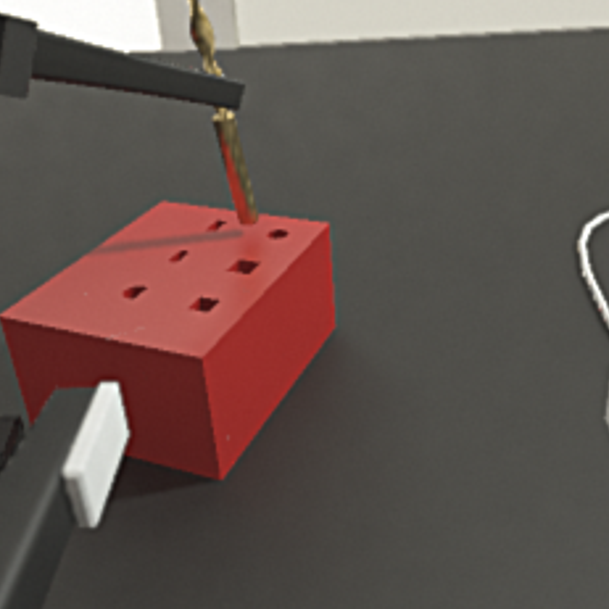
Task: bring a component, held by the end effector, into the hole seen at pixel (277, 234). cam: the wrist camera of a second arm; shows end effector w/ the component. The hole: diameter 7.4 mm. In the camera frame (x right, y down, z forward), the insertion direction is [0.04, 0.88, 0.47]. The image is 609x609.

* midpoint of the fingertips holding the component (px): x=224, y=91
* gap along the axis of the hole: 0.0039 m
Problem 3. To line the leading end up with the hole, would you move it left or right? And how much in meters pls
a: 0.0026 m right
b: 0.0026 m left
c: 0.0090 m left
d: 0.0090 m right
d
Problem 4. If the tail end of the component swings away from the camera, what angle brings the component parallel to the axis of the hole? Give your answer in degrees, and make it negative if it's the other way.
+2
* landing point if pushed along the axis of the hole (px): x=250, y=232
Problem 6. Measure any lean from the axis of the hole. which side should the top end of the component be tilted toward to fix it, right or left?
right
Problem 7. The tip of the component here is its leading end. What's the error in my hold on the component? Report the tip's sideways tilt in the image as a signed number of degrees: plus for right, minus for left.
7°
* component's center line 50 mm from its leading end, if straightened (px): x=232, y=75
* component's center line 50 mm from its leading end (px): x=213, y=79
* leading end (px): x=249, y=221
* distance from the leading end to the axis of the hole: 0.0097 m
